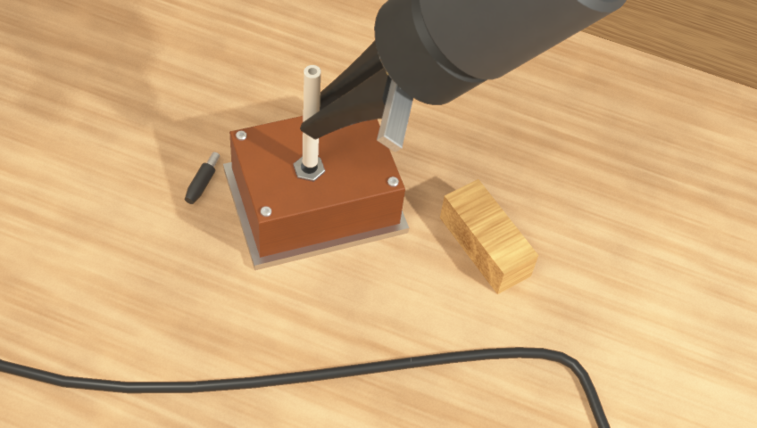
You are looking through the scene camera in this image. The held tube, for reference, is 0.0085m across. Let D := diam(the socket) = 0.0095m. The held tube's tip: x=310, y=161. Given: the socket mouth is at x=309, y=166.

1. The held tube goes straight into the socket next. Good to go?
Yes. It's lined up and straight, so guide it straight in.

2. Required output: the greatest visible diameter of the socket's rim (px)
17 px

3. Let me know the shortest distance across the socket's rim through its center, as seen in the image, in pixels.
14 px

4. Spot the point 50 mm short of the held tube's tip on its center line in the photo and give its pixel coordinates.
x=311, y=105

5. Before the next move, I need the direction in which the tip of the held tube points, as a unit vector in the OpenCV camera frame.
[-0.06, 0.54, 0.84]

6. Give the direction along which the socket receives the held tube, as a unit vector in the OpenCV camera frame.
[-0.07, 0.54, 0.84]

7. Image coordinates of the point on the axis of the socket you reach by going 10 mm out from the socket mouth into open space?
x=309, y=156

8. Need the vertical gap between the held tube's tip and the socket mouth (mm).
5.3 mm

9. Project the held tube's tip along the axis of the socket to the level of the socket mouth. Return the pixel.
x=309, y=166

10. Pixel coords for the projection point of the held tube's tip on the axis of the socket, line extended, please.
x=309, y=161

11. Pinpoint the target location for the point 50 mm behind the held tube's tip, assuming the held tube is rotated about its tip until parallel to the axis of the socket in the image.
x=311, y=105
